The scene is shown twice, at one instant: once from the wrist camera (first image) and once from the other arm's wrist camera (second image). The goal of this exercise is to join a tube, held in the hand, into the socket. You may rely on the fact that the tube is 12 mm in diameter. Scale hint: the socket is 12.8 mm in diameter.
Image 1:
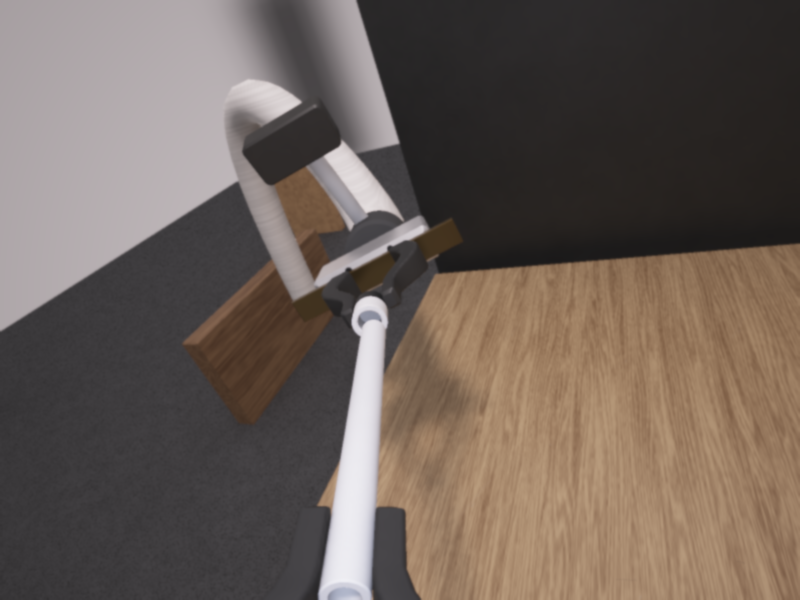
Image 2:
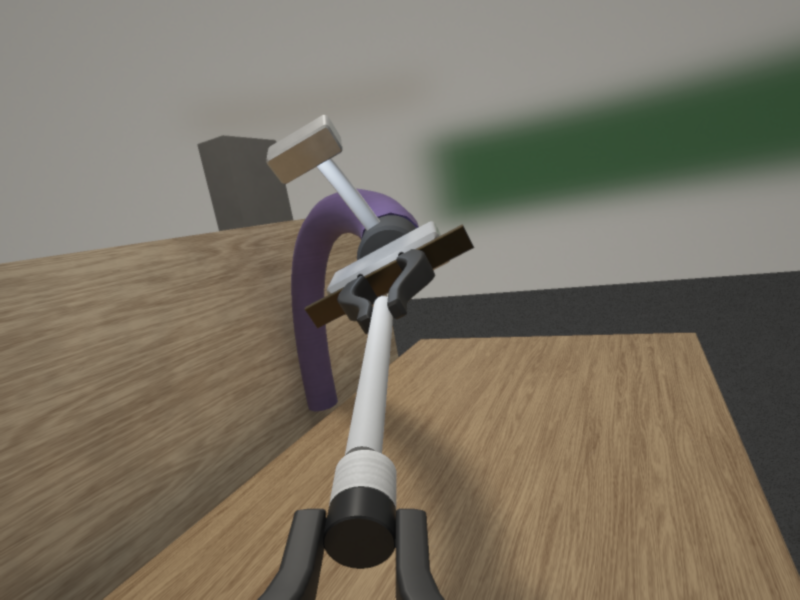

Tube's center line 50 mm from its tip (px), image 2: (373, 379)
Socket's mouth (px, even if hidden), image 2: (366, 474)
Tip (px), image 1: (373, 330)
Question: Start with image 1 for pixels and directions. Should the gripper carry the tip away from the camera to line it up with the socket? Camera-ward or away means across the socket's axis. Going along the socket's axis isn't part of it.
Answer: No
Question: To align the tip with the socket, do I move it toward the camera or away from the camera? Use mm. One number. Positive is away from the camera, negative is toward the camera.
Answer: -0.8
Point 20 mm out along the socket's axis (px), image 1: (367, 339)
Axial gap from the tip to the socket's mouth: 8.0 mm
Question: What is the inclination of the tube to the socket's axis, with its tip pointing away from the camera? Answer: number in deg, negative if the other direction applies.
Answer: -1
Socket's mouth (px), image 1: (369, 322)
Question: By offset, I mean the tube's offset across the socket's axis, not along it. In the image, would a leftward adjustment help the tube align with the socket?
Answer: Yes
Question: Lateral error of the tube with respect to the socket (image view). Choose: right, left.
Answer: Right
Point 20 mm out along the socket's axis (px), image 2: (370, 431)
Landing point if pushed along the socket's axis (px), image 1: (374, 324)
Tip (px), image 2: (362, 461)
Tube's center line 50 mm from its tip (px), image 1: (368, 384)
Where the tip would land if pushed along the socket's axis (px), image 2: (360, 480)
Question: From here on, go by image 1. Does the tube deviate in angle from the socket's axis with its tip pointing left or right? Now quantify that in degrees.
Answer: 0 degrees
